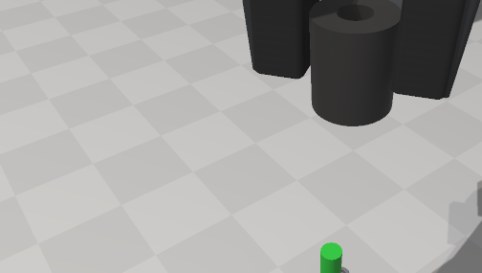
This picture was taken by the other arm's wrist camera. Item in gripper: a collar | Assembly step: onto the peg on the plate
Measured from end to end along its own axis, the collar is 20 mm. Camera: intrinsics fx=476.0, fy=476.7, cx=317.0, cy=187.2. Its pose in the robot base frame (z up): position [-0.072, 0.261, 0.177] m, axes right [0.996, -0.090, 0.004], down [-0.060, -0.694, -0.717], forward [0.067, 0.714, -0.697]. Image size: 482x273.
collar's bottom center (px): (351, 103)
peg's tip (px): (331, 251)
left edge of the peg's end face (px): (320, 250)
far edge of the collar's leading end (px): (352, 81)
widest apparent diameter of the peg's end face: 22 px
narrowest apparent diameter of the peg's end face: 17 px
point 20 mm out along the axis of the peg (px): (333, 202)
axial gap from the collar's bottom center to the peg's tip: 49 mm
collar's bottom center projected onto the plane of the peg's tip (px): (342, 247)

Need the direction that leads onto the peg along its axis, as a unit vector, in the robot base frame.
[0.00, 0.00, -1.00]

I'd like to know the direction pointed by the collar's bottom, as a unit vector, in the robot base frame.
[0.02, -0.01, -1.00]

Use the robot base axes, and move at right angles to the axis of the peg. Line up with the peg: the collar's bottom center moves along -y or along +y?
-y

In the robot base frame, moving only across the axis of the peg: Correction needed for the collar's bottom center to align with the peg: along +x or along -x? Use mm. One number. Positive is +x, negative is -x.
-3

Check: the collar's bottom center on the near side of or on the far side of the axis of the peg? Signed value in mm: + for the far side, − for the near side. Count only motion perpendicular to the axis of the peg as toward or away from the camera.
2
